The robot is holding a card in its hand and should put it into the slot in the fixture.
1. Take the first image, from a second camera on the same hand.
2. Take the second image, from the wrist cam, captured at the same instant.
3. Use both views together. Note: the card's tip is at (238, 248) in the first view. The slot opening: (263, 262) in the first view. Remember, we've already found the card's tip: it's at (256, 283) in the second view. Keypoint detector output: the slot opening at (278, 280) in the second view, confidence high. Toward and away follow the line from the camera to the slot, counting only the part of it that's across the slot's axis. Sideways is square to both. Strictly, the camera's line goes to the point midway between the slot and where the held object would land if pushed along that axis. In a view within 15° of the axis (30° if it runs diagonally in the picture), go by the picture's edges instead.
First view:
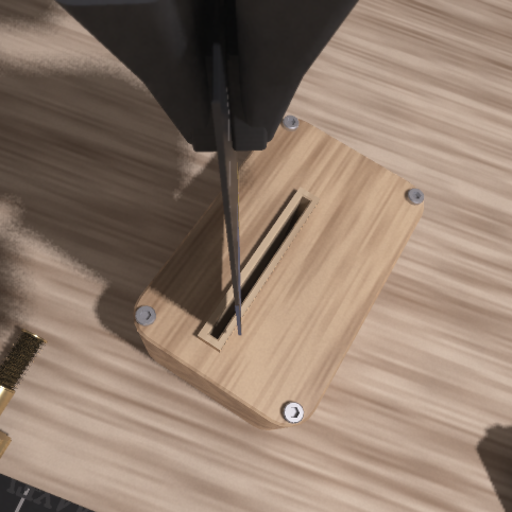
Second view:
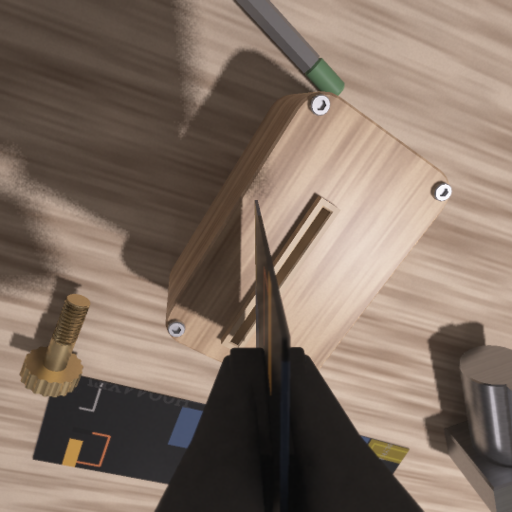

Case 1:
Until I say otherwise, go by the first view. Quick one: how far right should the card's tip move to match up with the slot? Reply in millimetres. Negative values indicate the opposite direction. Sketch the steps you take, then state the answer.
Tip at (238, 248), slot at (263, 262)
Gap along the axis ≈ 5.7 mm
Pushed straight in, it lands at (236, 256)
Its miss has a component of 27.3 px left
Scale that way ≈ 3.21 px/mm
Offset = 27.3 / 3.21 = 8.5 mm
=> 8.5

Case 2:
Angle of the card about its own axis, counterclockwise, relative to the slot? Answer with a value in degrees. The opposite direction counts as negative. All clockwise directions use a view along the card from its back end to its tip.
33

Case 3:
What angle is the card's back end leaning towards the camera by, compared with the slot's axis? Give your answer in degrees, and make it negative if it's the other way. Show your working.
Tip at (238, 248)
50 mm back along its center line: (230, 134)
If it were straight, that would be at (263, 147)
The difference has a component of 4.6 px farther from the camera
At about 4.21 px/mm, that's 4.6 / 4.21 = 1.1 mm
Its back end leans asin(1.1 / 50) = 1° that way, so its tip points closer to the camera
=> -1
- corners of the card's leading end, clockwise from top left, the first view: (235, 177), (238, 177), (241, 330), (238, 331)
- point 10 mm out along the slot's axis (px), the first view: (268, 249)
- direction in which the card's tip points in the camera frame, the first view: [0.02, 0.39, 0.92]
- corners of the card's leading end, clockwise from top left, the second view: (254, 204), (257, 204), (258, 354), (256, 354)
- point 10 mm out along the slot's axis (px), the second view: (285, 293)
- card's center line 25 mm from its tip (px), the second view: (260, 317)
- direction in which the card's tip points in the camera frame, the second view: [0.03, -0.28, 0.96]
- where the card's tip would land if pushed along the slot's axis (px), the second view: (254, 276)

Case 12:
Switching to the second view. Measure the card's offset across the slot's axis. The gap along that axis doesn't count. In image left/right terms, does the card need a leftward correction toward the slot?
No

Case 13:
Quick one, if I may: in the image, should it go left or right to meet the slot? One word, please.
right
